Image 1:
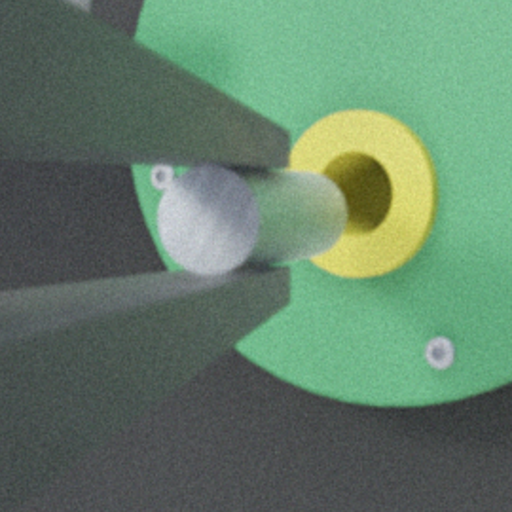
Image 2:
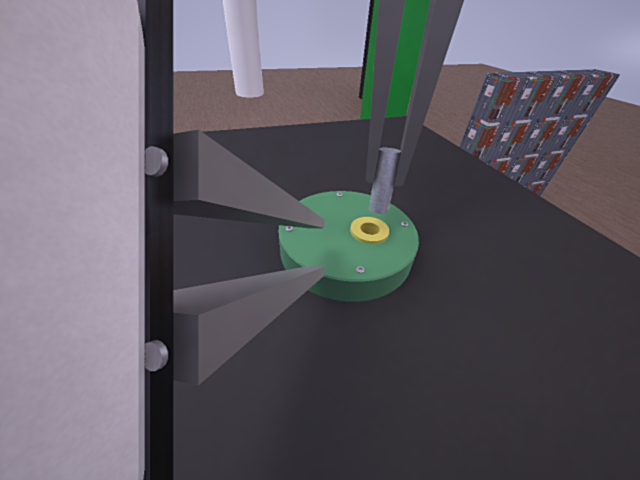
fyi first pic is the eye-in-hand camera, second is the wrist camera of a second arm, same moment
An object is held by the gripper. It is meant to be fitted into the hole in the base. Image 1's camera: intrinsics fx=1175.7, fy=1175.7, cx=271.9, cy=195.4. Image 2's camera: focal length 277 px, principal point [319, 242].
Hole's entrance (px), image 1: [354, 193]
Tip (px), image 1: [305, 214]
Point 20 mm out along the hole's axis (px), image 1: [294, 194]
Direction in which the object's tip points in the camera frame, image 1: [0.32, 0.00, 0.95]
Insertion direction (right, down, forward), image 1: [0.50, 0.00, 0.86]
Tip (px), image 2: [378, 210]
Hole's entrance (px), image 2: [369, 228]
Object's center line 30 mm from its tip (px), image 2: [387, 165]
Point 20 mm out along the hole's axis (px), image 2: [374, 204]
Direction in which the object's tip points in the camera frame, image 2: [-0.07, 0.86, 0.51]
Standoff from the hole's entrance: 0.0165 m
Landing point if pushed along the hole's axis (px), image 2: [374, 229]
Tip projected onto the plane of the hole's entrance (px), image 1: [353, 213]
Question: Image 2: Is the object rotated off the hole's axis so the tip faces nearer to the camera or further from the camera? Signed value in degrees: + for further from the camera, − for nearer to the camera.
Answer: -11
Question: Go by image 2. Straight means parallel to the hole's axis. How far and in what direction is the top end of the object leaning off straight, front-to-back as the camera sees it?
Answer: 11° away from the camera
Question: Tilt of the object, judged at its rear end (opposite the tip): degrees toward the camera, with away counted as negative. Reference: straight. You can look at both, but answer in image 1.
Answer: 11°
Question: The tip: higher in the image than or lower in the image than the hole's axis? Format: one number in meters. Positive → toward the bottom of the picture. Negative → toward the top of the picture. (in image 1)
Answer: +0.0031
